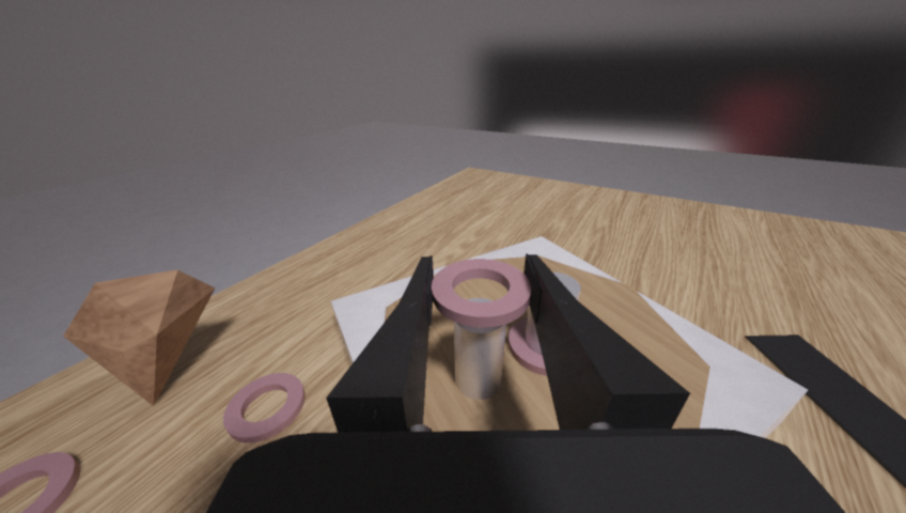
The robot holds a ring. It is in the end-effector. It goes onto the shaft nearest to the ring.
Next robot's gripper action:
It's lined up and straight, so guide it straight on.

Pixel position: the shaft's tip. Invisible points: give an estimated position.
(479, 314)

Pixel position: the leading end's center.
(480, 294)

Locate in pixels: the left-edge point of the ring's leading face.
(432, 292)

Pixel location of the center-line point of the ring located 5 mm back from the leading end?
(480, 284)

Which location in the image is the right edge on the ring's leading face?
(529, 296)

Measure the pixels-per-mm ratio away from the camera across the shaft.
1.6

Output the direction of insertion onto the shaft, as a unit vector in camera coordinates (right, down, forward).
[0.02, 0.86, 0.51]

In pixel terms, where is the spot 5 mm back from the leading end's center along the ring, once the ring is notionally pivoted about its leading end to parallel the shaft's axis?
(480, 284)

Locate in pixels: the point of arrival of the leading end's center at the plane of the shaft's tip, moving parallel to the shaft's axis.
(479, 314)

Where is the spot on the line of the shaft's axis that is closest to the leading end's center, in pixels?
(480, 294)
